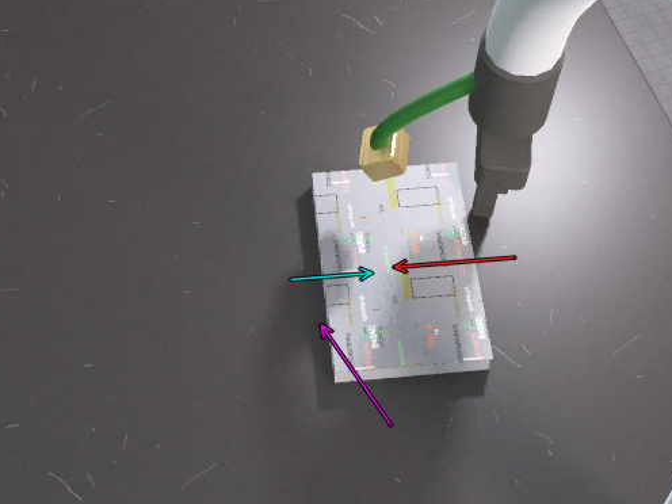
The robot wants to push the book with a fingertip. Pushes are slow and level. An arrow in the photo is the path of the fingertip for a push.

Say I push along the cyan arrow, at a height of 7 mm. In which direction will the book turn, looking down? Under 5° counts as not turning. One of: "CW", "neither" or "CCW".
neither
